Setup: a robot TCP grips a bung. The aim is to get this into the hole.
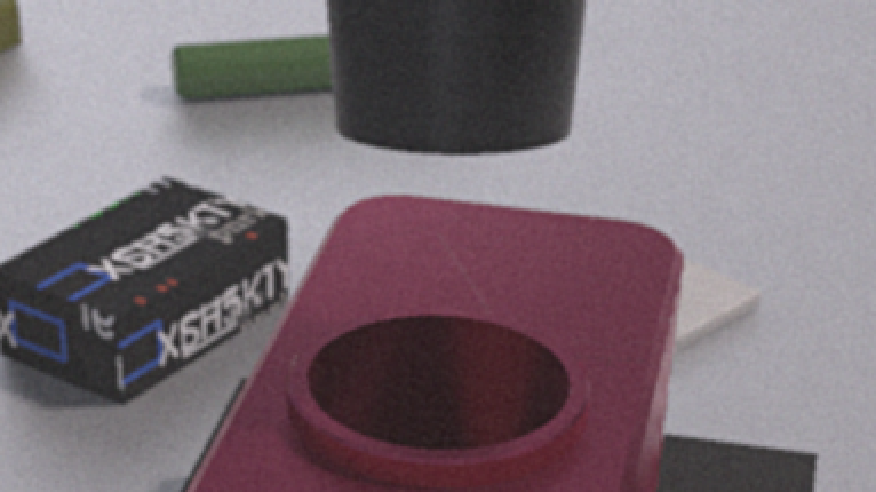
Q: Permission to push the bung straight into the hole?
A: No. Tilt the bung's upper end 11.5 degrees towards the camera, pivoting on its lower end. Shift the bung 11.3 mm towards the camera. Then push it straight in.
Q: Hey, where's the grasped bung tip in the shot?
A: (453, 128)
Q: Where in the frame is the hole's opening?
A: (438, 379)
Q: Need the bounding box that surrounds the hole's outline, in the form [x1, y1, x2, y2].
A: [307, 315, 570, 449]
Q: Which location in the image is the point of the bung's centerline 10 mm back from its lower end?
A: (455, 35)
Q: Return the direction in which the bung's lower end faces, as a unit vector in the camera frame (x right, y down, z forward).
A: [-0.01, 0.89, 0.45]
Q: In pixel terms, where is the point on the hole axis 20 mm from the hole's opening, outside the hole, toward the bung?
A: (445, 217)
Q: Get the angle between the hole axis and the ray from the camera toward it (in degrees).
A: 59.7
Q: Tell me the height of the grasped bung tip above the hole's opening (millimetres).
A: 25.2
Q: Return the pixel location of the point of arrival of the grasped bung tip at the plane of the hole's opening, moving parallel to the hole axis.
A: (444, 330)
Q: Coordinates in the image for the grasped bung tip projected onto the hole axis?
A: (447, 172)
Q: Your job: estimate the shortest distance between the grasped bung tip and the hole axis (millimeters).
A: 11.3
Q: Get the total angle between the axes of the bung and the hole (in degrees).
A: 11.6
